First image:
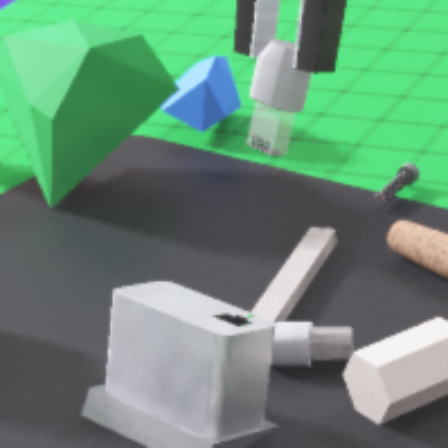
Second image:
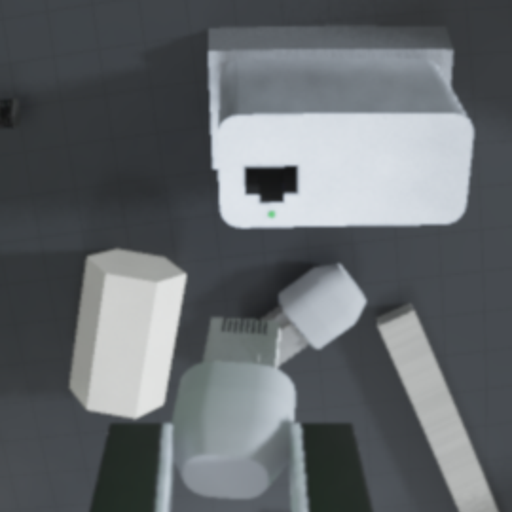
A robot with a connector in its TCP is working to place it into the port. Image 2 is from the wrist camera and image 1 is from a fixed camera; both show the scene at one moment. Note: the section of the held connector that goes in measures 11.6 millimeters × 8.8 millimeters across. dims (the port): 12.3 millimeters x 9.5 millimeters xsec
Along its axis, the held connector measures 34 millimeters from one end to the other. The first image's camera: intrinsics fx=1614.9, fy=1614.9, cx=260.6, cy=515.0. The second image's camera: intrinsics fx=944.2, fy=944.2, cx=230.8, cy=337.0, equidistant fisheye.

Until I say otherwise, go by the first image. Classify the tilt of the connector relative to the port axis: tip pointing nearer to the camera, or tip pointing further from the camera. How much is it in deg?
further, 2°
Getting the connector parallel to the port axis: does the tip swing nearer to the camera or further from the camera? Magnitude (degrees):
nearer, 2°
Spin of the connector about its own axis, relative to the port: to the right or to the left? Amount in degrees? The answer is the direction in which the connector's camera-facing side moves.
left, 2°
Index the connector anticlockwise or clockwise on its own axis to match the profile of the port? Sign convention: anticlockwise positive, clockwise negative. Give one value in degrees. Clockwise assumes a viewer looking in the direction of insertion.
2
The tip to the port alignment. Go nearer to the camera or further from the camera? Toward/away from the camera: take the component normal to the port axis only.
further
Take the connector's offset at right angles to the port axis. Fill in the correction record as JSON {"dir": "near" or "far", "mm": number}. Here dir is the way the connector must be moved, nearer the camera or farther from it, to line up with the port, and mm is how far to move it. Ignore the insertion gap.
{"dir": "far", "mm": 4.6}
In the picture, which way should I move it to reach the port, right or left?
left
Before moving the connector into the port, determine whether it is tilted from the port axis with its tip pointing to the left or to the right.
left
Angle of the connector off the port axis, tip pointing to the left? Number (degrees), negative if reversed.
6
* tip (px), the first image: (265, 150)
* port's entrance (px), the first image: (232, 320)
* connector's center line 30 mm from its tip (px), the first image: (286, 56)
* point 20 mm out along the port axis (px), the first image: (238, 262)
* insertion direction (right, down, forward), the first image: [-0.11, 0.91, 0.40]
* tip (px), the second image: (245, 333)
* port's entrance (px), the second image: (271, 180)
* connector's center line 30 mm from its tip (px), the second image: (227, 459)
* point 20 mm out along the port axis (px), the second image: (275, 223)
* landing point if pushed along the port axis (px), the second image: (242, 179)
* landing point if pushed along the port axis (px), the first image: (245, 325)
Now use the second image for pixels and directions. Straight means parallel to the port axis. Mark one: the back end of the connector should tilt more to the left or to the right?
right
